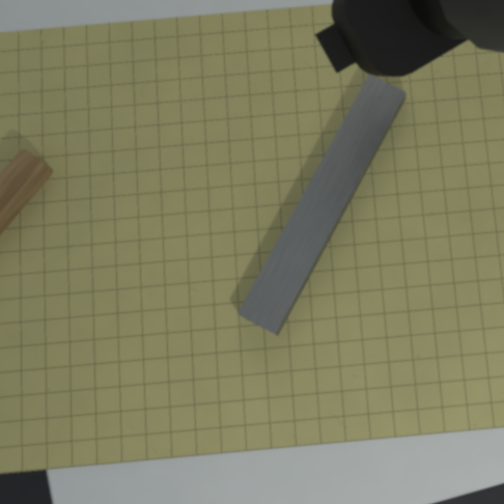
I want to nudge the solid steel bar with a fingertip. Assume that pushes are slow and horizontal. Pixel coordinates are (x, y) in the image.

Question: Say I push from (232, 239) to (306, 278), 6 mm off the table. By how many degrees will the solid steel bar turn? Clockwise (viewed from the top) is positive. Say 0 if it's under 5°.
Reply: -21
